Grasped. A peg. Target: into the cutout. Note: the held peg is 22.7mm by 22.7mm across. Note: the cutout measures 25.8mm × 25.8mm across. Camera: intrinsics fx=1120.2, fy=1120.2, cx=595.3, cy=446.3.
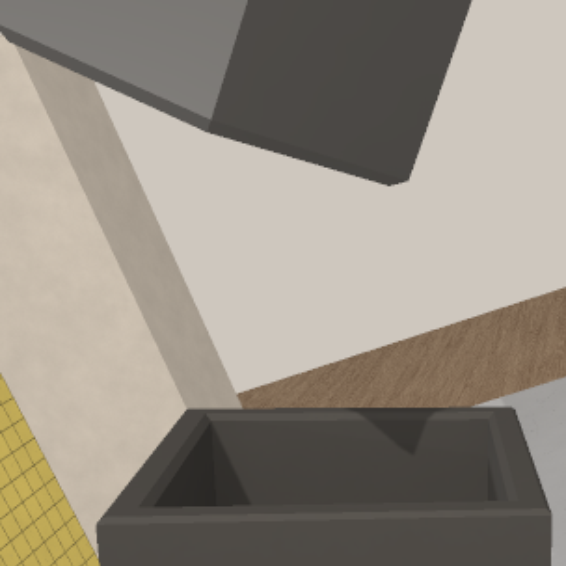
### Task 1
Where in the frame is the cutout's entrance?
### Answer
[344, 452]
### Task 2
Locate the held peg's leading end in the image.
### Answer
[211, 118]
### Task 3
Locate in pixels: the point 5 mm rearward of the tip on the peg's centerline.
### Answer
[230, 56]
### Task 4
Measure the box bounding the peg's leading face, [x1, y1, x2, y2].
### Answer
[8, 41, 389, 186]
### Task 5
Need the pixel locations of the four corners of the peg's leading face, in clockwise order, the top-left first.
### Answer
[8, 41], [214, 108], [389, 186], [206, 132]
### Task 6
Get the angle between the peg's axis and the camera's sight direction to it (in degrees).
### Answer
86 degrees
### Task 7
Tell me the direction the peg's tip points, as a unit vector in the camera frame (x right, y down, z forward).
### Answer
[-0.37, 0.91, 0.21]
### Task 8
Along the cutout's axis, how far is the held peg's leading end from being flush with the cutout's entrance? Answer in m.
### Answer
0.027 m
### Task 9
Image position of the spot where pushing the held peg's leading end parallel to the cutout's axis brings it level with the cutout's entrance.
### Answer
[230, 444]
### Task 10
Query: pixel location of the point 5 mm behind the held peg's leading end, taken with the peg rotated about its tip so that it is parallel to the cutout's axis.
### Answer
[207, 51]
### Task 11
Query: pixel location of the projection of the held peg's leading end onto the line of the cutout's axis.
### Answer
[334, 122]
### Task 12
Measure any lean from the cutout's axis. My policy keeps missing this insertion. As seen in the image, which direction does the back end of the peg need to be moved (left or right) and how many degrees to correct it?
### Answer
Left, 20 degrees
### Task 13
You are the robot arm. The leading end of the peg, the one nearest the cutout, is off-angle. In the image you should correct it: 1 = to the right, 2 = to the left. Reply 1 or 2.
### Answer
1
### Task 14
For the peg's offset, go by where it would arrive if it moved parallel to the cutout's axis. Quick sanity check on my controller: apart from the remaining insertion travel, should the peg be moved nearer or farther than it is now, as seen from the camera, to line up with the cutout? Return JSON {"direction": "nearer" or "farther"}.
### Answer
{"direction": "nearer"}
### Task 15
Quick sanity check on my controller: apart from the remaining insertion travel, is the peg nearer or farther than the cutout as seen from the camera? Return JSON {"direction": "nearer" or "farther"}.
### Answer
{"direction": "farther"}
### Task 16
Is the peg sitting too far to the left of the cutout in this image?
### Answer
Yes
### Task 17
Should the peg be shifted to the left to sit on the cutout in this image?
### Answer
No
